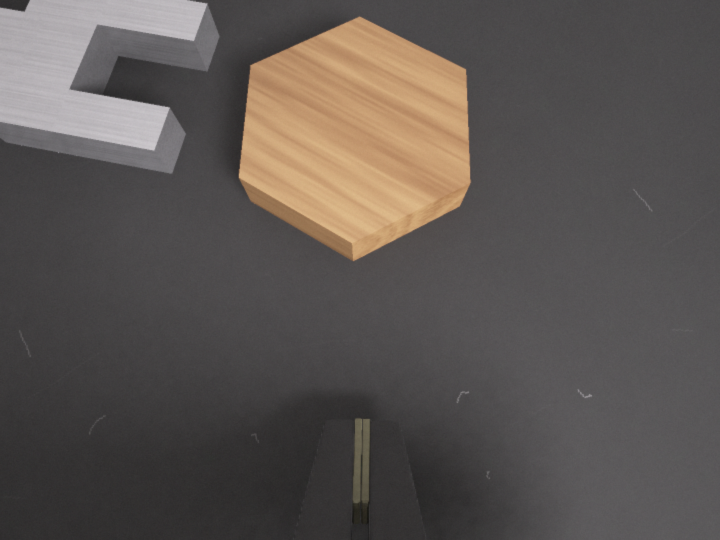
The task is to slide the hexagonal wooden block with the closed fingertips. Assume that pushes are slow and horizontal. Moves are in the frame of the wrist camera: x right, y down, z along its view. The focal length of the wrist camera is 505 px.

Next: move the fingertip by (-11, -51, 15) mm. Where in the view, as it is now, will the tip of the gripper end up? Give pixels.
(313, 192)

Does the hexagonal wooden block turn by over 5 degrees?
Yes

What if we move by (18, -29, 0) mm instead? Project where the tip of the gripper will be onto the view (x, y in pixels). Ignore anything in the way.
(449, 284)

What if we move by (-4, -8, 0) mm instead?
(341, 391)
